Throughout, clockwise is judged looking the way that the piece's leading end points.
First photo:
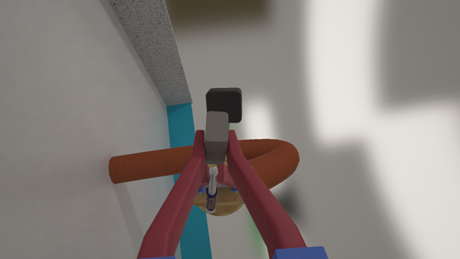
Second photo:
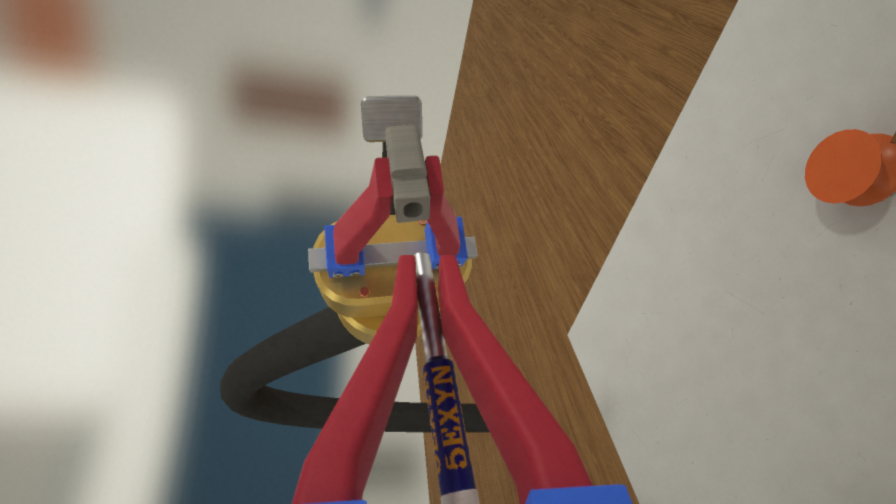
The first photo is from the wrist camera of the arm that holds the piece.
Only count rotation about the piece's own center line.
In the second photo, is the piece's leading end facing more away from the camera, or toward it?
toward
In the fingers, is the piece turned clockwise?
yes
